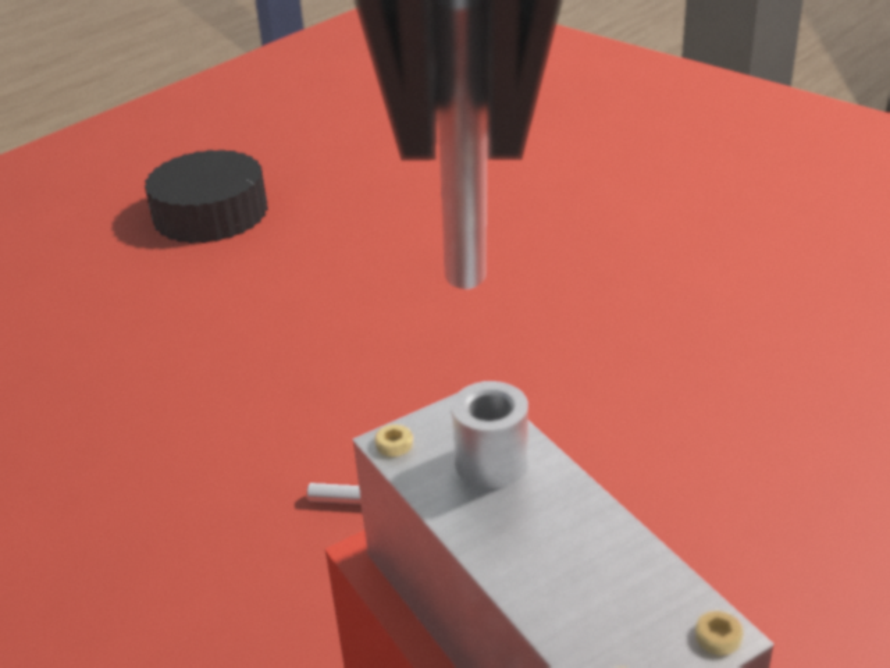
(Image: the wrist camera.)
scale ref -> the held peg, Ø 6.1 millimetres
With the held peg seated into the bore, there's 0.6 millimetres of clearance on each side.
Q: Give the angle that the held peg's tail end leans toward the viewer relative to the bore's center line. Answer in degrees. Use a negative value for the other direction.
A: 16
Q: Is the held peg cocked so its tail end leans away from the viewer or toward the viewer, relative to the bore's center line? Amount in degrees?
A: Toward, 16 degrees
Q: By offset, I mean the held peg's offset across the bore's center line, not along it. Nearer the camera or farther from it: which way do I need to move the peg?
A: Farther from it.
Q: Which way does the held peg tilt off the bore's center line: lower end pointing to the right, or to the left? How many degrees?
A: Left, 1 degree
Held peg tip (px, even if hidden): (465,276)
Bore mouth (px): (489,405)
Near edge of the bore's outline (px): (490,419)
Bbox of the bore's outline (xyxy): [468, 391, 511, 419]
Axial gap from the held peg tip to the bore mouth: 3.0 cm
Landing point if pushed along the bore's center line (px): (472,432)
